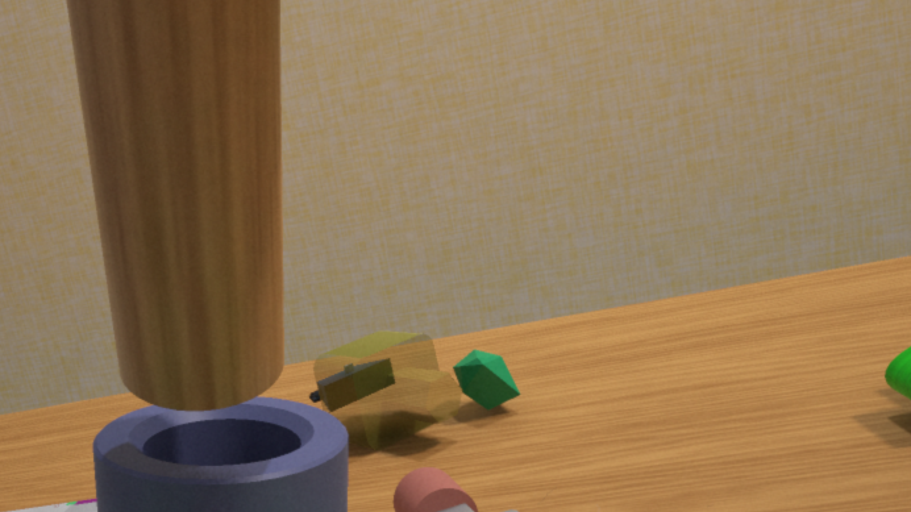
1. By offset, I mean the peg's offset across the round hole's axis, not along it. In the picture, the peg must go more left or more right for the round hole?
More right

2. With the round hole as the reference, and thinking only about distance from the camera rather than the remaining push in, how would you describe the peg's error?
Closer to the camera than the target

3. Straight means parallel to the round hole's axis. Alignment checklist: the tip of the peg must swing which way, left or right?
left

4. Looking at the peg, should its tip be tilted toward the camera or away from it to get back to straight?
toward

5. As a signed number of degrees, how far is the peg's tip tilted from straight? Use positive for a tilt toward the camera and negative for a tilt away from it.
-19°
